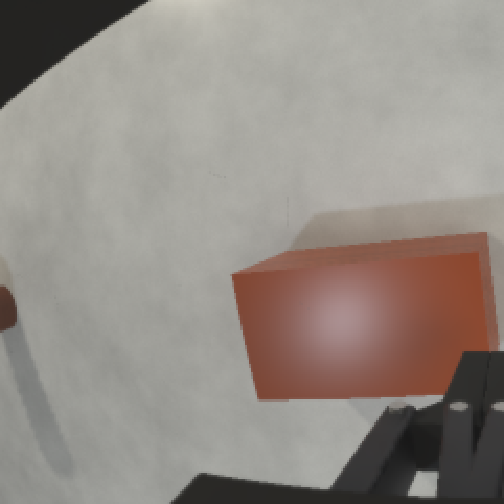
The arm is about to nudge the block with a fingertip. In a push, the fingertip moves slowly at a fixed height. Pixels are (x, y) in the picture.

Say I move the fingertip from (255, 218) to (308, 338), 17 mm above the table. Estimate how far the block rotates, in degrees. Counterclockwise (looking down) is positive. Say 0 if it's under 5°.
43

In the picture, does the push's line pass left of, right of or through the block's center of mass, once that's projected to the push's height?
Left of it

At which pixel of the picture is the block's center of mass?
(374, 313)

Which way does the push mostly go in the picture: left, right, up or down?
down
